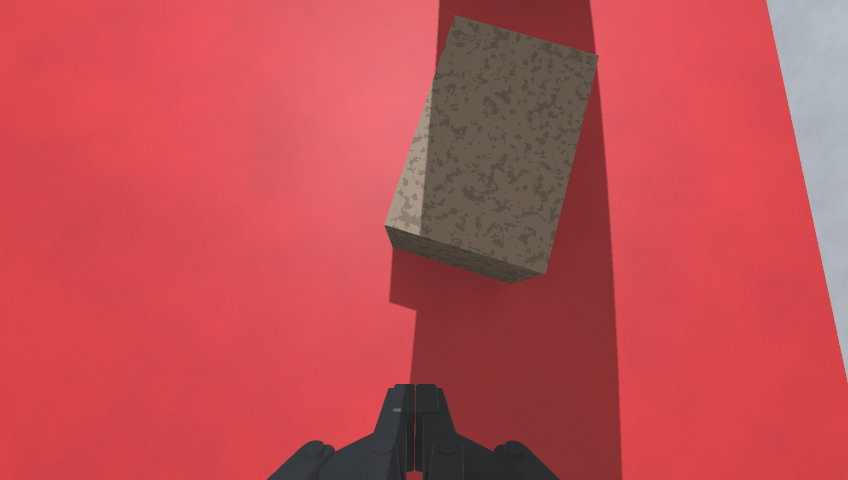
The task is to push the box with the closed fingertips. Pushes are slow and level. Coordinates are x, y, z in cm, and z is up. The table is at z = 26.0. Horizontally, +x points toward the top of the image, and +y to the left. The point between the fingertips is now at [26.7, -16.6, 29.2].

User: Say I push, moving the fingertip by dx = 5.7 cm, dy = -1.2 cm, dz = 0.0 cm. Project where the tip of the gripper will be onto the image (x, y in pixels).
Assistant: [452, 232]

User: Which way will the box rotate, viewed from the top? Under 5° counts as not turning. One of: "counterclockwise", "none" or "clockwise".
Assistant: none

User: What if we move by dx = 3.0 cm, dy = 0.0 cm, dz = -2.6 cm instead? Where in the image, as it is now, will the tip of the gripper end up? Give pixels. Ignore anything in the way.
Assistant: [415, 312]

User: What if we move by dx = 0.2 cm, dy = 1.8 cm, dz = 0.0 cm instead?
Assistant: [358, 404]
